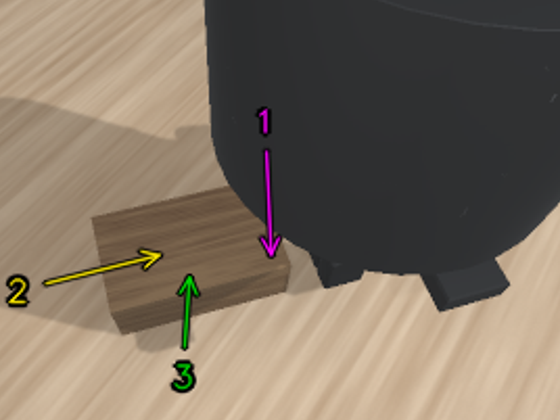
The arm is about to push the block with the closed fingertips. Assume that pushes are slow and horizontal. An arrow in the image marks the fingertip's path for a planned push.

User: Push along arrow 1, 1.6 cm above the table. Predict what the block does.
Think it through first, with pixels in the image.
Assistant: The push goes from (266, 151) to (271, 254).
In the image, it goes mostly down.
The center of mass is at (191, 255). Projected to the push's height, it's at (189, 247).
The push's line passes right of the center of mass.
Pushing down, right of the center of mass, turns it clockwise.
Answer: It slides, and turns clockwise by about 40° (seen from above).
